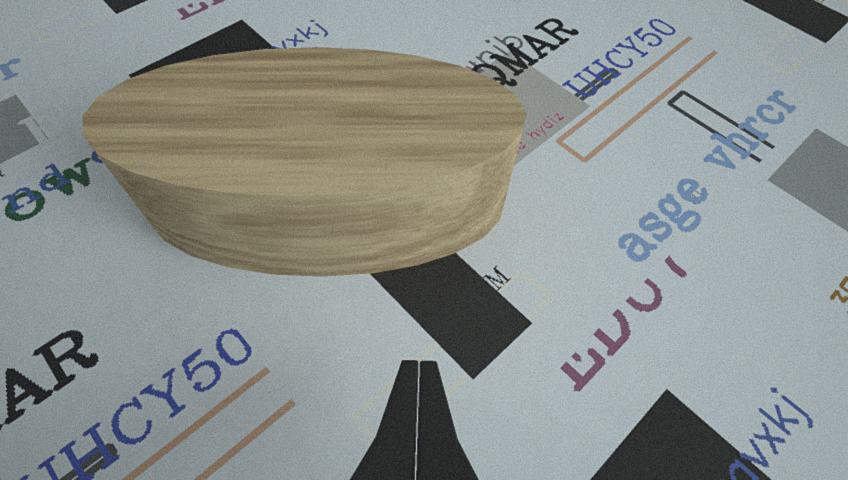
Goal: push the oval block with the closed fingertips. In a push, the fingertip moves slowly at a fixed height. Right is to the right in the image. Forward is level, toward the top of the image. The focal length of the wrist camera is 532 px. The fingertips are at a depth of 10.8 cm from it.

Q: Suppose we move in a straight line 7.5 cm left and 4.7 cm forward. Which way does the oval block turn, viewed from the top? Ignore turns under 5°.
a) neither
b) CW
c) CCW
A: a

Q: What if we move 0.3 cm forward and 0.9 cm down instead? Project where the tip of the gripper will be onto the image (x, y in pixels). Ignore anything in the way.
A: (418, 381)

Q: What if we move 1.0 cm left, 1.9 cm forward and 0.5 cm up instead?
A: (373, 287)

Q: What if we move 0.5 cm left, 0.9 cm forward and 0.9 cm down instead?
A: (395, 352)

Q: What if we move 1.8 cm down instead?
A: (417, 405)
